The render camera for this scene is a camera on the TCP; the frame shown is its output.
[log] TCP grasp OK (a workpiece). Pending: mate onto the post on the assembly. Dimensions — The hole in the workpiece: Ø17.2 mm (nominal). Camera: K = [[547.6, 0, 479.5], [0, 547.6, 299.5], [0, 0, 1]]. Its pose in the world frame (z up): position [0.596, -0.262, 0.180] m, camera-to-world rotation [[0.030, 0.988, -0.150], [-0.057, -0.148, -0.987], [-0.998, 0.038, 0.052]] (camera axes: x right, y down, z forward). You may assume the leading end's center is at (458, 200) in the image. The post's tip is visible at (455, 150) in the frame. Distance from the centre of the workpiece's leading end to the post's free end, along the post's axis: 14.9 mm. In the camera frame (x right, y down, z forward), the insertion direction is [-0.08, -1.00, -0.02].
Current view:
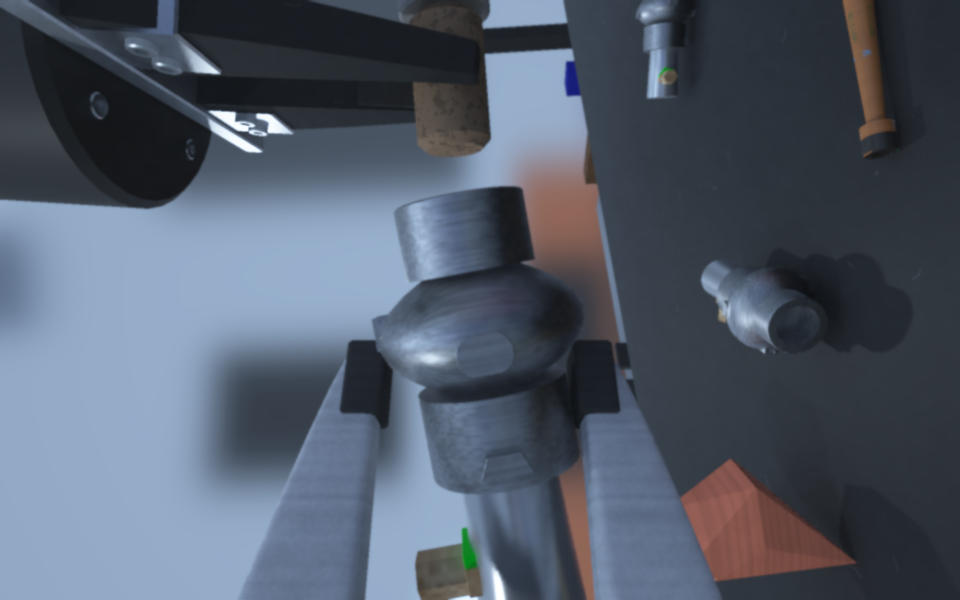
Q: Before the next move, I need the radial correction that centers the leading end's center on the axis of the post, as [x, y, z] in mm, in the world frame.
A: [-3.8, -21.6, 1.6]

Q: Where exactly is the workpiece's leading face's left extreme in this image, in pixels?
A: (393, 212)

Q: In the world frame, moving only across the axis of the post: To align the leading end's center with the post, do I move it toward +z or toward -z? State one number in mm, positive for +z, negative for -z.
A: 1.6

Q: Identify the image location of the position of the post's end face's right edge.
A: (482, 148)

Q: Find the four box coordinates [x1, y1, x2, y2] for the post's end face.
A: [427, 142, 482, 157]

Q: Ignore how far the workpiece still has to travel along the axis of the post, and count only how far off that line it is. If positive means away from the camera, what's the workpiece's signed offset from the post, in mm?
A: -22.0 mm

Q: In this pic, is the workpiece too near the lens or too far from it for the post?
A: Too near

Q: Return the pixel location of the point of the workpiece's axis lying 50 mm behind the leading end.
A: (505, 459)

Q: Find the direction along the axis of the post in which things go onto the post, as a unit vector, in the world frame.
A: [-0.98, 0.17, 0.04]

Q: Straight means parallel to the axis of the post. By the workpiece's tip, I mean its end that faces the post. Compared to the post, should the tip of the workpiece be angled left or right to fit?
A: Right.

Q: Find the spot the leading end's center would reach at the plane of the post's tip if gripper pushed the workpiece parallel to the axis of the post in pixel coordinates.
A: (451, 120)

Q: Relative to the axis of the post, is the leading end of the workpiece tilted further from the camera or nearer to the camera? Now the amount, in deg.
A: nearer, 2 degrees

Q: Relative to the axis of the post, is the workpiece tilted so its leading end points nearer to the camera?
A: yes
